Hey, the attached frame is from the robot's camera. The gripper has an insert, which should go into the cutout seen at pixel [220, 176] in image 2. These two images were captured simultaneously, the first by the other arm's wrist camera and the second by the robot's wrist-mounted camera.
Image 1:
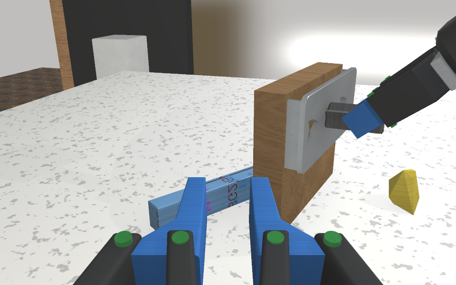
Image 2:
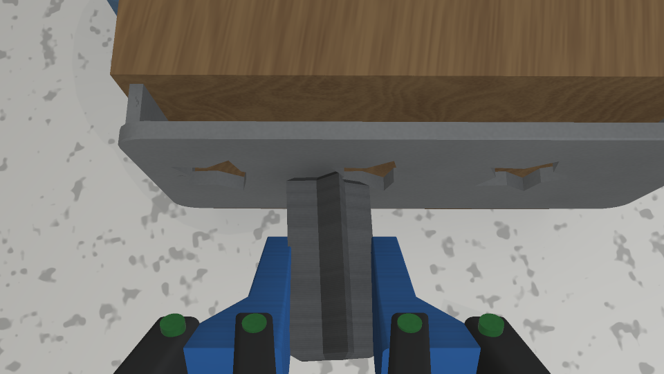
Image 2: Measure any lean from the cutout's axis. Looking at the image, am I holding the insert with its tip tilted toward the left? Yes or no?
Yes
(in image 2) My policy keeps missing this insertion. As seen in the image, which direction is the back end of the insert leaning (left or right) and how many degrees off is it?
Right, 2 degrees
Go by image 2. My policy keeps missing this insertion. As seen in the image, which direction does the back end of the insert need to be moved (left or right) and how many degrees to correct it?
Left, 2 degrees
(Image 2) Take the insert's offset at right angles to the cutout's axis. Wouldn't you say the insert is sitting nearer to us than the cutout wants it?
Yes
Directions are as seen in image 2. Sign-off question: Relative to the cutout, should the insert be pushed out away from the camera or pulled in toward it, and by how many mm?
Out away from the camera, 4.7 mm
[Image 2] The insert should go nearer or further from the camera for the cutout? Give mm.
Further, 4.7 mm.
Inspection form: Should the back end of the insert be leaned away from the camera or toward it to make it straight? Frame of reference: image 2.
The back end should be leaned 2° away from the camera.
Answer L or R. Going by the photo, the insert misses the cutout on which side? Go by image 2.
R
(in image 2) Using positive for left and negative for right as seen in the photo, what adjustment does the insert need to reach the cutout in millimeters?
+25.9 mm
